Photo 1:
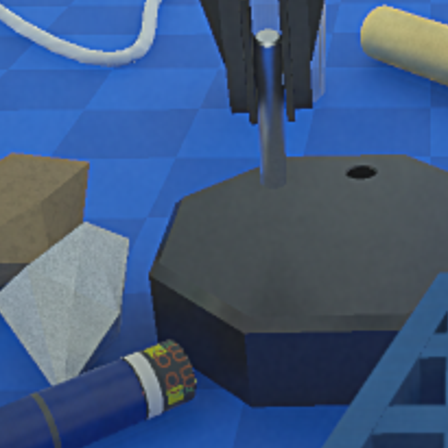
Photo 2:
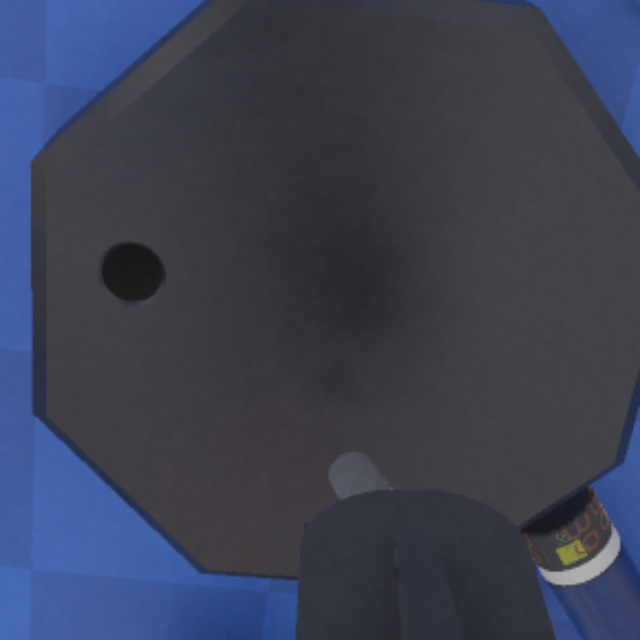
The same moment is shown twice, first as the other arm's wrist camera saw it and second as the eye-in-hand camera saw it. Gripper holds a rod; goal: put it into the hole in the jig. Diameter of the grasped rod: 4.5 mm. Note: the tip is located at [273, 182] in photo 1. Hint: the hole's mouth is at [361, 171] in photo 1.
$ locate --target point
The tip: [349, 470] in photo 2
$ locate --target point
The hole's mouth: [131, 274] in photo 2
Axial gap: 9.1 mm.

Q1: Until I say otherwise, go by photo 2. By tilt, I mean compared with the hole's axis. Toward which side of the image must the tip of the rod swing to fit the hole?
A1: Right

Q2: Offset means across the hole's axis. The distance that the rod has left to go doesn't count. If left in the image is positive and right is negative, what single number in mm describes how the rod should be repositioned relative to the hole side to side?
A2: +22.2 mm

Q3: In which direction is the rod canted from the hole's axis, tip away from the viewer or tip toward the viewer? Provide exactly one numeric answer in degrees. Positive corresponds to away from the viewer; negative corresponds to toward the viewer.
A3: +3

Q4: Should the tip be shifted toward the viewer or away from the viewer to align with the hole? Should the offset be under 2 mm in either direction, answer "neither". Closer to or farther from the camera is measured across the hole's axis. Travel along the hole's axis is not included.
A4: toward

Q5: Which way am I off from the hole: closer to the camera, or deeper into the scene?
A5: Deeper into the scene.
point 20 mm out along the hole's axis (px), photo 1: [357, 77]
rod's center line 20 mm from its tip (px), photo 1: [270, 92]
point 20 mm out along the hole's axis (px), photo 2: [101, 358]
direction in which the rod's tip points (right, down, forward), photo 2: [-0.31, -0.40, 0.86]
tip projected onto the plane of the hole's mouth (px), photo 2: [344, 427]
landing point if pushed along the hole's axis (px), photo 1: [277, 227]

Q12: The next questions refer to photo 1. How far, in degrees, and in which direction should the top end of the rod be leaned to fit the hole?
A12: 2° to the left

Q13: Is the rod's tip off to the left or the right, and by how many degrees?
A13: The left, 2°
